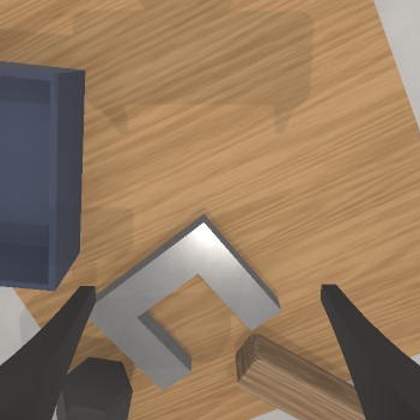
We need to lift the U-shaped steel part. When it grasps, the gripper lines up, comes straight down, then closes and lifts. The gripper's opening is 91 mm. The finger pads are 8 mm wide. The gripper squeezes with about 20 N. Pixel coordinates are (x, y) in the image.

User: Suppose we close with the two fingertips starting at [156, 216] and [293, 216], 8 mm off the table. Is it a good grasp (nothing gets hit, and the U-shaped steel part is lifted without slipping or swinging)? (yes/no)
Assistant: no
